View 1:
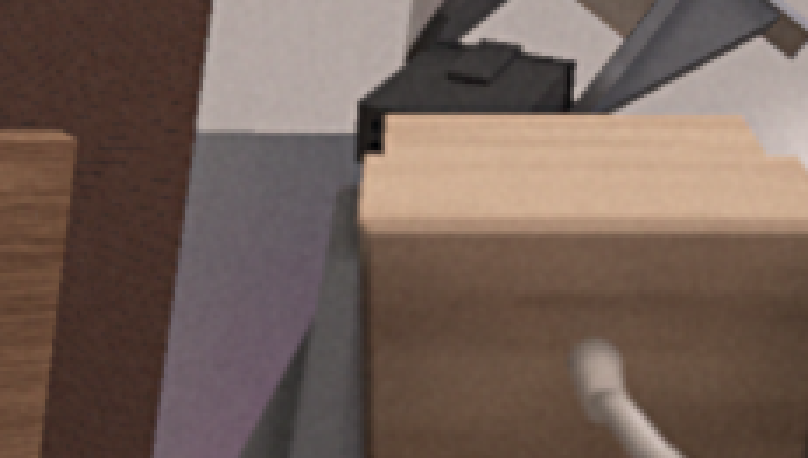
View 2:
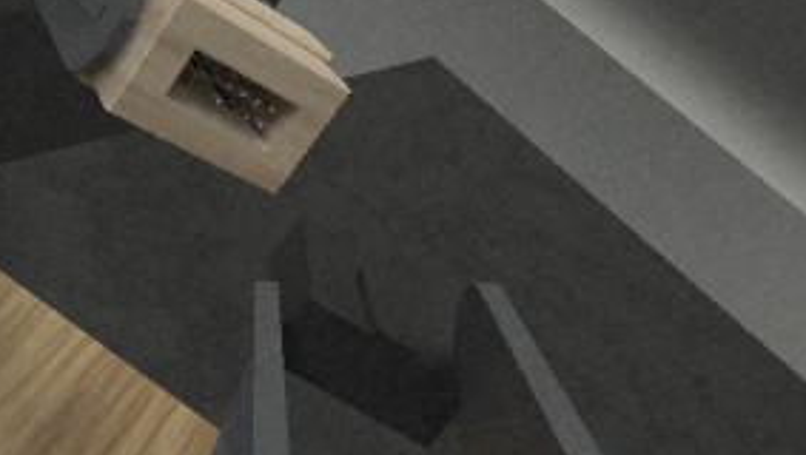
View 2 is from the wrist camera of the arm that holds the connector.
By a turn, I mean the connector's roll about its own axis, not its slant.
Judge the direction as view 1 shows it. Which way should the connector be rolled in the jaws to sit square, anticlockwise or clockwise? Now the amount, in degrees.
clockwise, 32°
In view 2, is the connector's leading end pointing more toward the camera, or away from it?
away
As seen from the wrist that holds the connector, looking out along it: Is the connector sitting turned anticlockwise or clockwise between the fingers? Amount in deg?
clockwise, 32°
